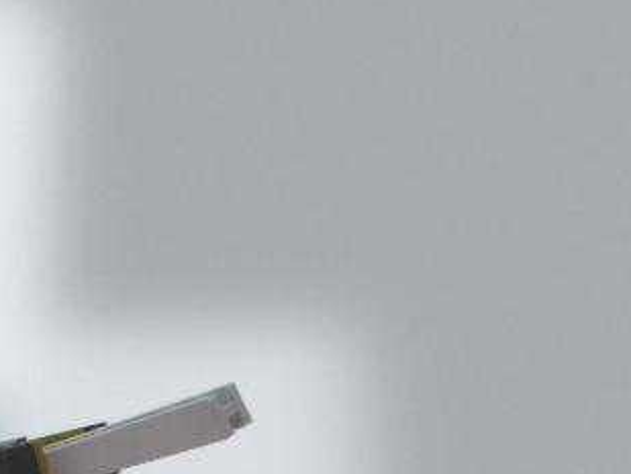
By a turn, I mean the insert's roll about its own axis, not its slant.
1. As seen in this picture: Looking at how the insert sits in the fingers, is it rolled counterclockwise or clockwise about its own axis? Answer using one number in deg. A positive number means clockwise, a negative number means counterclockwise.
-13
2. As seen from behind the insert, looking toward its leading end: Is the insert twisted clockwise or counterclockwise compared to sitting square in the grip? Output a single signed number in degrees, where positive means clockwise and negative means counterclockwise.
+13
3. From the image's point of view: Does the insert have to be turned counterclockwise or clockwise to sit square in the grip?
clockwise
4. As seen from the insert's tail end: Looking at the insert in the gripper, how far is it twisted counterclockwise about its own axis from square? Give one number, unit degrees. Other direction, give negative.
-13
